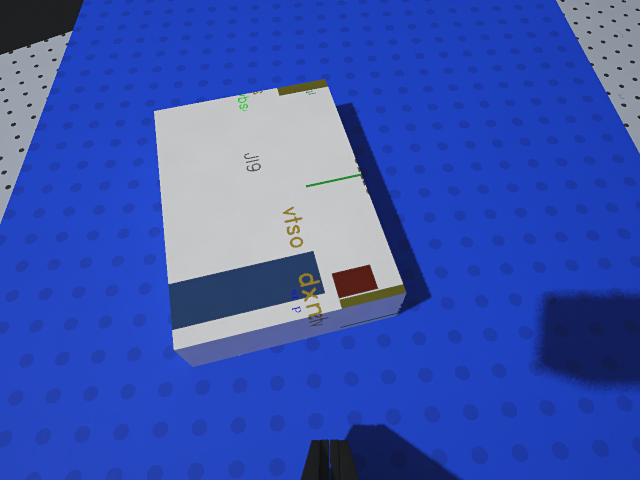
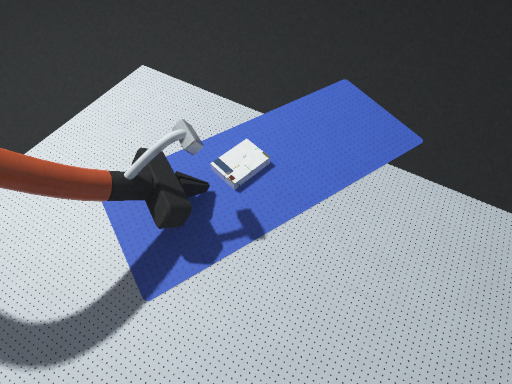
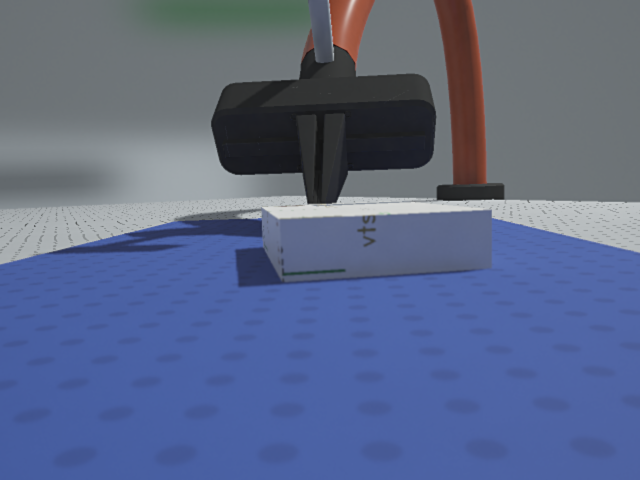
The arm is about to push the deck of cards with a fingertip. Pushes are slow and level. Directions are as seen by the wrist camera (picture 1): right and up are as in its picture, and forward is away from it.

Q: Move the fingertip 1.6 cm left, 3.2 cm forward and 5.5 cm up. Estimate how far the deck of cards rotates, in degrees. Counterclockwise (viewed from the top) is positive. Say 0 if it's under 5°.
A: 0

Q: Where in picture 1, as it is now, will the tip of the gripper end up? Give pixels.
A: [279, 248]

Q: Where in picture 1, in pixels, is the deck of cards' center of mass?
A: [266, 205]

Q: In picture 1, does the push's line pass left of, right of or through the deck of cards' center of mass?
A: Through it
